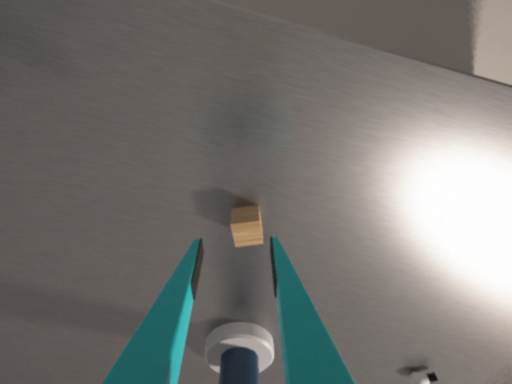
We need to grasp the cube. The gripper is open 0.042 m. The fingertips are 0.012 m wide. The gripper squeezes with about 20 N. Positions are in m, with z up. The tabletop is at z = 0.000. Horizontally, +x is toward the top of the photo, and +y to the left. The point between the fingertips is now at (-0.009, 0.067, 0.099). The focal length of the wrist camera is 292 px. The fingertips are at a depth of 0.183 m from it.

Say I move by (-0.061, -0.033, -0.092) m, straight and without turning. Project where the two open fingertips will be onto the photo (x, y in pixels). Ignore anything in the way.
(253, 232) and (295, 231)

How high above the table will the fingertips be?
0.007 m

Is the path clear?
No

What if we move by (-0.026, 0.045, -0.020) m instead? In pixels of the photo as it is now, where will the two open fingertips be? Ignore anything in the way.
(147, 256) and (205, 255)

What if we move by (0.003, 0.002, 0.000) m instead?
(199, 241) and (266, 239)

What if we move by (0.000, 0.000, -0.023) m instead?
(207, 224) and (267, 223)

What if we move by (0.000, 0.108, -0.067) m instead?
(81, 194) and (133, 193)

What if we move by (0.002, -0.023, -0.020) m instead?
(240, 224) and (302, 222)

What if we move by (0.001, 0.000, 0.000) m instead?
(202, 244) and (270, 242)

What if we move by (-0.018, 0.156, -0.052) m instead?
(17, 223) and (70, 222)

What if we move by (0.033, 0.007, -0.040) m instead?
(196, 170) and (257, 169)
